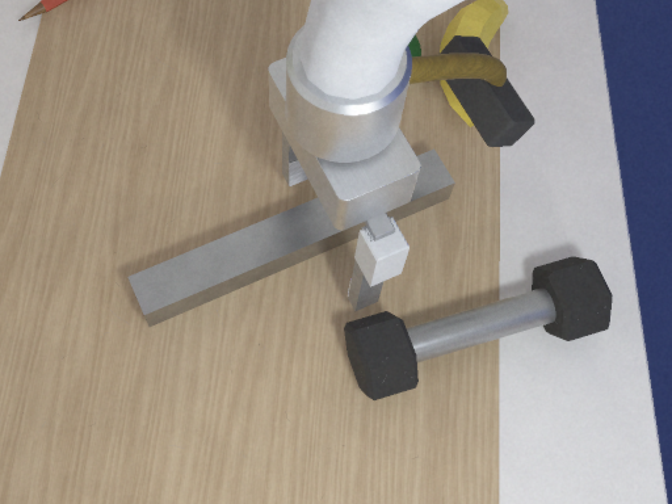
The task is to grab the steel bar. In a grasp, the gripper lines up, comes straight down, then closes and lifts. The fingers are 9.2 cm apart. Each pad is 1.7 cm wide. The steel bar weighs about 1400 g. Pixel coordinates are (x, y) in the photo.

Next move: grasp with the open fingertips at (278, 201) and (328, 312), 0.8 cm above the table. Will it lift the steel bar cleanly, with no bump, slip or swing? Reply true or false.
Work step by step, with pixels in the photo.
Way in: clear.
The fingers overlap it by 1.7 cm from their tips.
Width at the pads: 3.0 cm
Once gripped, the pads press on it head-on.
Weight: about 1400 g
Center of mass: (294, 236), 0.1 cm horizontally from the middle of where it's gripped
The pads can hold that.
Answer: true
